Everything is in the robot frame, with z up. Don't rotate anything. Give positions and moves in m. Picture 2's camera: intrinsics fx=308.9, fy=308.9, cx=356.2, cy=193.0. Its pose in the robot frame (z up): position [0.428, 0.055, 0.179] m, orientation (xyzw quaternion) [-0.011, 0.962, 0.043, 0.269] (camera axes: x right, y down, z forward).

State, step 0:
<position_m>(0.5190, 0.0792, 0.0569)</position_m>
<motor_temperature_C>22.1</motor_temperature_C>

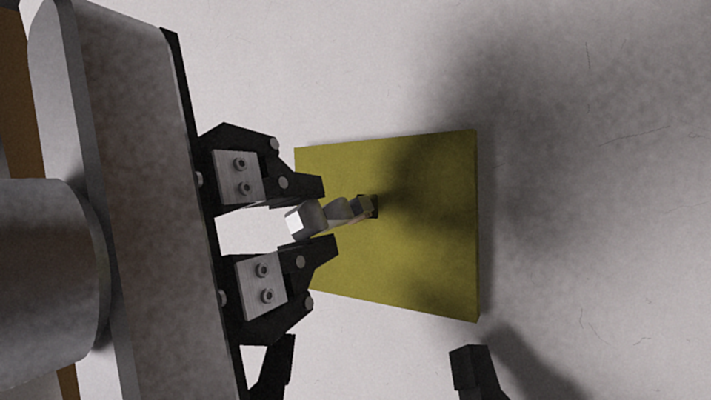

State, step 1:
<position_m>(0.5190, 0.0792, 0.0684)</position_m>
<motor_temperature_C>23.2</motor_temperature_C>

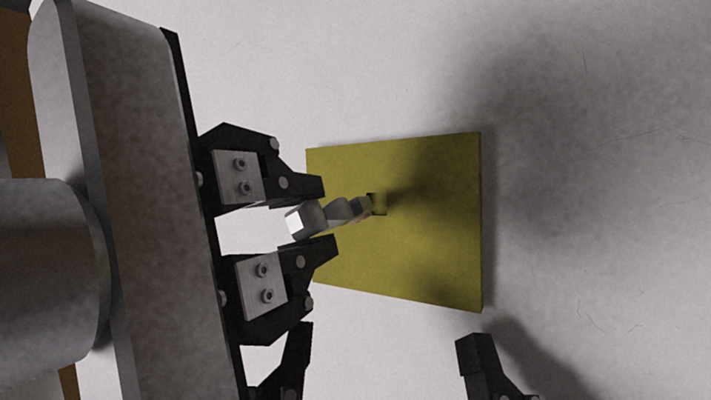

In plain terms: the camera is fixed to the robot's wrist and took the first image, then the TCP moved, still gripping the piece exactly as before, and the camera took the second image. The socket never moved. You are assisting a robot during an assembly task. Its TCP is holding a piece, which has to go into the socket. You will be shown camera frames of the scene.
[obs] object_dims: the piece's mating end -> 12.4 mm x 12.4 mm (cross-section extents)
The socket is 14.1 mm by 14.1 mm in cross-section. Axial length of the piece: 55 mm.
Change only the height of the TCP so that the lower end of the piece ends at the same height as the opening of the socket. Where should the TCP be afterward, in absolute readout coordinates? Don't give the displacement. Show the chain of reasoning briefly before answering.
Now at (0.5190, 0.0792, 0.0684)
Move by (0.0000, 0.0000, -0.0127)
x: 0.5190 + 0.0000 = 0.5190
y: 0.0792 + 0.0000 = 0.0792
z: 0.0684 - 0.0127 = 0.0557
Answer: (0.5190, 0.0792, 0.0557)
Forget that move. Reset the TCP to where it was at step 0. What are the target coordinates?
(0.5190, 0.0792, 0.0569)
